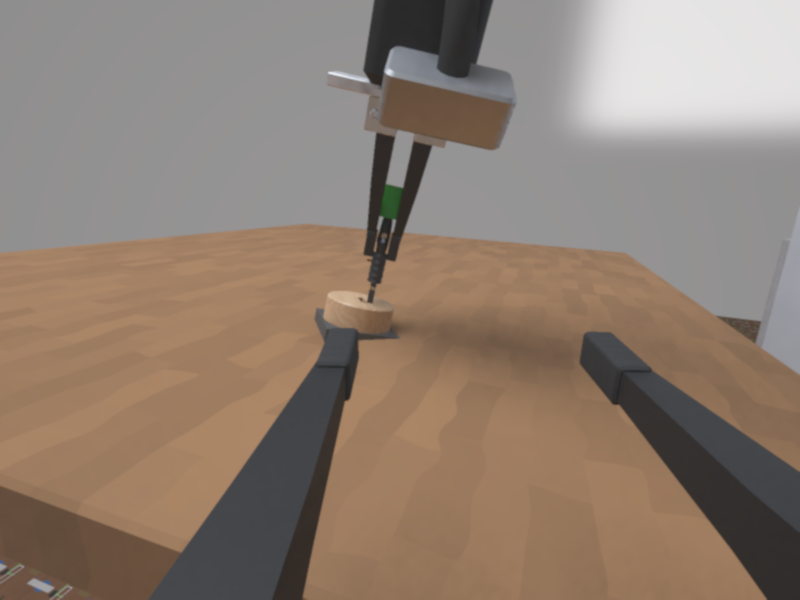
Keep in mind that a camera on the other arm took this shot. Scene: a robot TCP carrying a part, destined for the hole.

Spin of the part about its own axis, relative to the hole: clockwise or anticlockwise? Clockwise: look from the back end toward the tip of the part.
Clockwise
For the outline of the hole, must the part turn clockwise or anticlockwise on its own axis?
Anticlockwise
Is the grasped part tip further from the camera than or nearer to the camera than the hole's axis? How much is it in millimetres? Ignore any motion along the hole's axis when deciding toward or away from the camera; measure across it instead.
Unclear from this view: probably between 9.0 mm nearer and 4.0 mm further. A closer look or another angle would help.
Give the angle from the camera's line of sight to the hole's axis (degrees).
78°
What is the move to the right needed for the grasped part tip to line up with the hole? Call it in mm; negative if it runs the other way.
-4.8
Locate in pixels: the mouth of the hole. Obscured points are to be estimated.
(362, 300)
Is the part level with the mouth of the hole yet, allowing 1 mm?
Yes
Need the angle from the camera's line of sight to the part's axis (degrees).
79°
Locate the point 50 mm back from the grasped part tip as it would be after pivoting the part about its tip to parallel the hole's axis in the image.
(386, 223)
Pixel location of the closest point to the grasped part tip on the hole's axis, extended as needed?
(362, 299)
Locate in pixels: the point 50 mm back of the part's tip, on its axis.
(386, 223)
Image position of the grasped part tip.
(369, 301)
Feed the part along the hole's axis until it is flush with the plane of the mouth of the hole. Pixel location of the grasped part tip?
(369, 301)
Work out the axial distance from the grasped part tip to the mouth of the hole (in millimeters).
0.5 mm
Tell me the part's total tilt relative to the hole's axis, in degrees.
1°
